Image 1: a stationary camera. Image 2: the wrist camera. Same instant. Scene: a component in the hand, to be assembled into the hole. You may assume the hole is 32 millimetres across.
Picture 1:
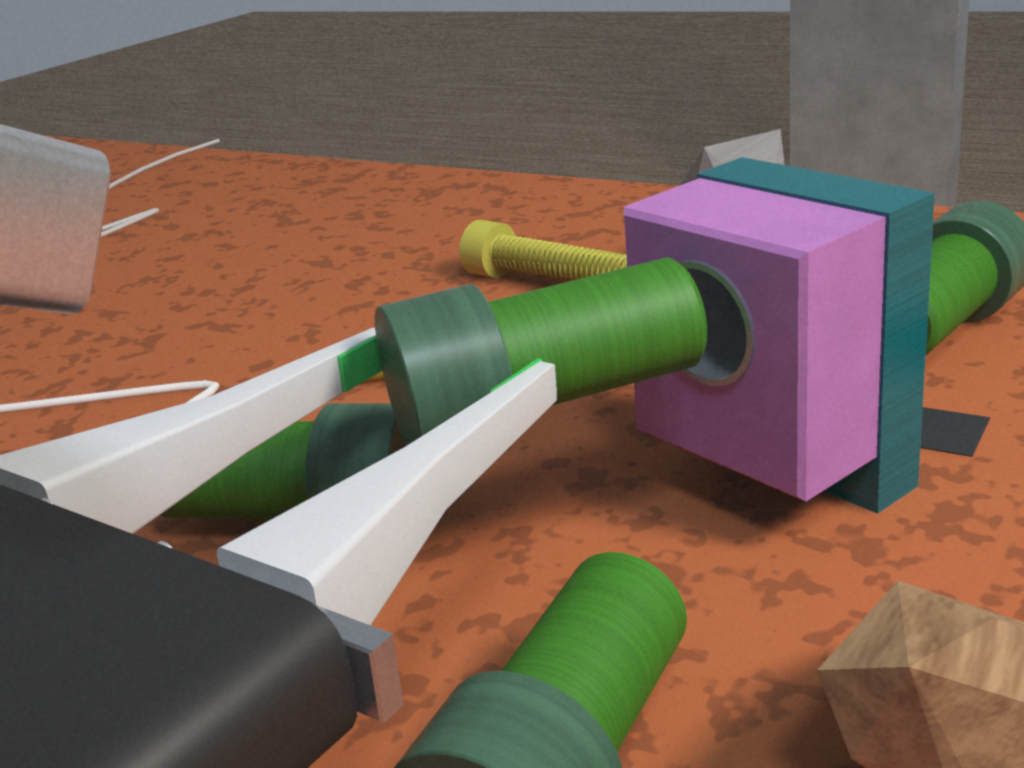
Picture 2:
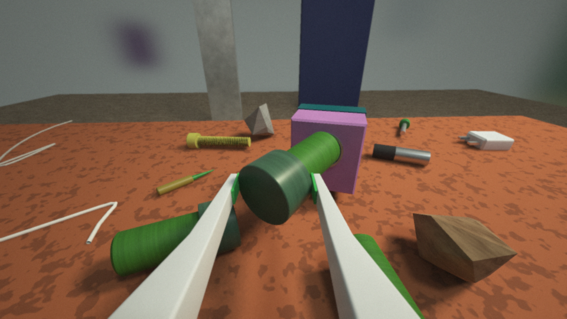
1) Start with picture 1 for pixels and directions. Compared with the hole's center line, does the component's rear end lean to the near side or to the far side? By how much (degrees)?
20° to the far side
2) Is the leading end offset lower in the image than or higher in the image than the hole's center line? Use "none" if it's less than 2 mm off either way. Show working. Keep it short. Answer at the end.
Leading end at (684, 310), hole at (700, 324)
Gap along the axis ≈ 7.6 mm
Pushed straight in, it lands at (704, 302)
Its miss has a component of 19.1 px toward the top of the picture
Scale that way ≈ 3.7 px/mm
Offset = 19.1 / 3.7 = 5.2 mm
Answer: higher
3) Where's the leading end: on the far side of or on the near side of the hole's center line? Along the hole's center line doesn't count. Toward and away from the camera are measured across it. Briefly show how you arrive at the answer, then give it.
Picture 1: leading end at (684, 310), hole at (700, 324)
Picture 2: leading end at (324, 147), hole at (322, 151)
Let g be the gap along the axis, d the offset away from picture 1's camera, and s the offset downward in picture 1
s ≈ -5.2 mm
In picture 1 it looks 2.2 mm out along the axis: 0.74 g + 0.67 d + 0.01 s = 2.2
In picture 2 it looks 0.5 mm across the axis (right is positive): -0.76 d + 0.65 s = 0.5
Solving: g = 7.7 mm, d = -5.1 mm
Answer: near side
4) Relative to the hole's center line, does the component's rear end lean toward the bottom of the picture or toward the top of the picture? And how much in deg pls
10° up
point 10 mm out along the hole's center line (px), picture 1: (675, 336)
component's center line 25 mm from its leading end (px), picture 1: (597, 333)
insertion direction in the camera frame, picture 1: [0.76, -0.35, 0.55]
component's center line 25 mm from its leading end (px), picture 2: (309, 159)
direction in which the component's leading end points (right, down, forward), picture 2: [0.61, -0.41, 0.69]
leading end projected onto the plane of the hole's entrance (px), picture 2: (325, 144)
